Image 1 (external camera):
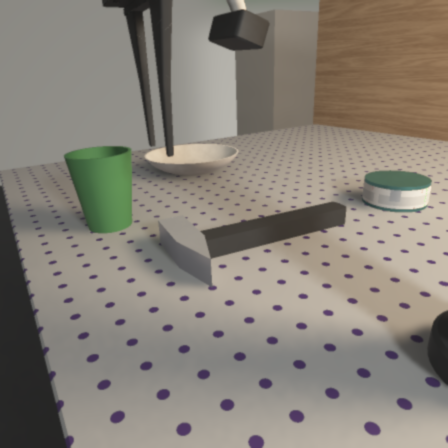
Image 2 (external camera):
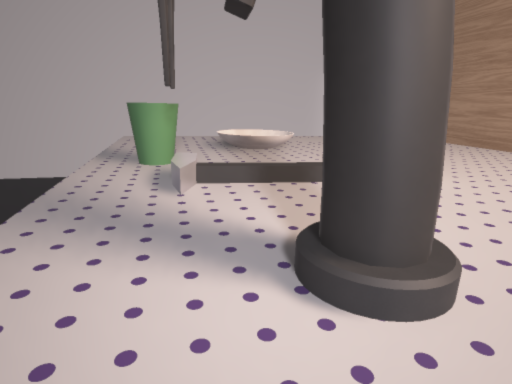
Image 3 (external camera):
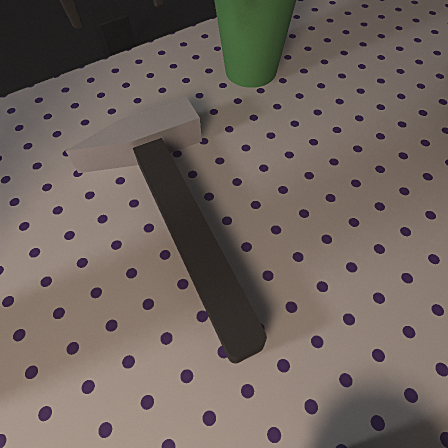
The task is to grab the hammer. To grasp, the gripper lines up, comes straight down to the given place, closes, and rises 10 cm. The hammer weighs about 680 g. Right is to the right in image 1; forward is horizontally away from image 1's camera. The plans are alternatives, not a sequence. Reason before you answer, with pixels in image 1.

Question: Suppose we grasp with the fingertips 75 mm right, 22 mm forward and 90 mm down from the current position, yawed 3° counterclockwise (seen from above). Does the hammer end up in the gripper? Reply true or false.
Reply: Open fingertips: (229, 218) and (254, 233)
Their height above the table: 25 mm
Way in: clear.
Between the pads: nothing. They close 3 mm short of it.
Answer: false

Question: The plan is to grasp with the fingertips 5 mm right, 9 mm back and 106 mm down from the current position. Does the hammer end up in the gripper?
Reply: Open fingertips: (167, 245) and (183, 265)
Their height above the table: 8 mm
Way in: a finger hits the hammer at (166, 225).
Answer: No

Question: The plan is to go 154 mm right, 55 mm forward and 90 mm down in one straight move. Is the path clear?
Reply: Path of the gripper's tip: (160, 150) to (307, 213)
Height above the table: 114 mm to 24 mm
Nothing is in the way.
Answer: Yes
